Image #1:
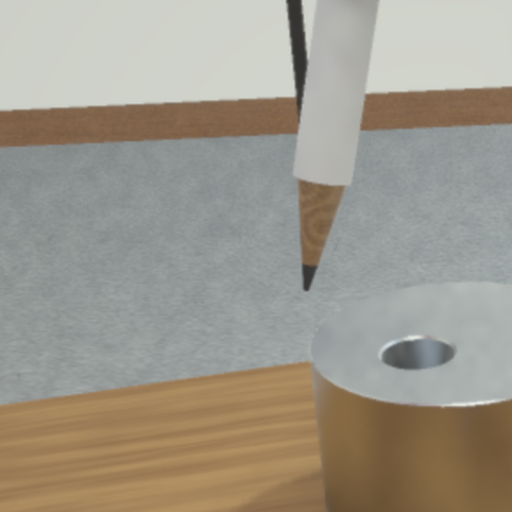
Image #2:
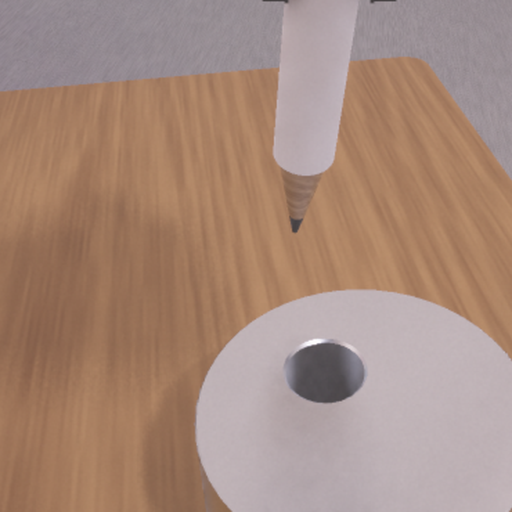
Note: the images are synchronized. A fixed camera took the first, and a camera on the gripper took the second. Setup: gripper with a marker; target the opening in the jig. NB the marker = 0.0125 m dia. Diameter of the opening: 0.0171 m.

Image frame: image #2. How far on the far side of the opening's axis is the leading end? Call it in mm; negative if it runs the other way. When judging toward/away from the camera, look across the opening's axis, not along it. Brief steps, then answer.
Image #2: leading end at (294, 230), opening at (325, 369)
Image #1: leading end at (306, 290), opening at (417, 352)
Let g be the gap along the axis, d the offset away from image #2's camera, and s the offset to the right in image #2
s ≈ -6.1 mm
In image #2 it looks 30.5 mm out along the axis: 0.67 g + 0.74 d + 0.02 s = 30.5
In image #1 it looks -23.4 mm across the axis (right is positive): -1.0 d - 0.01 s = -23.4
Solving: g = 19.8 mm, d = 23.5 mm
Final answer: 23.5
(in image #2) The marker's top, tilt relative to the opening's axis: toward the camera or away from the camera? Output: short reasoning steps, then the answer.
If it were straight, the marker would be seen about 52° from end-on
It's seen about 39° from end-on
Its top leans 52 - 39 = 13° toward the camera, so its leading end points away from the camera
Final answer: Toward
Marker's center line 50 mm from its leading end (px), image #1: (339, 59)
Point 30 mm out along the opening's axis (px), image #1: (409, 229)
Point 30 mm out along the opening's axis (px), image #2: (324, 262)
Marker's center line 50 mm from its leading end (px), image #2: (315, 55)
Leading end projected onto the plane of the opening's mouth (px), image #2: (296, 295)
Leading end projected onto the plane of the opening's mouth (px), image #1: (314, 371)
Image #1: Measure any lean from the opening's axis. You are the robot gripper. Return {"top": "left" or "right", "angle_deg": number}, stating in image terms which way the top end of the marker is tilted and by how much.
{"top": "right", "angle_deg": 13}
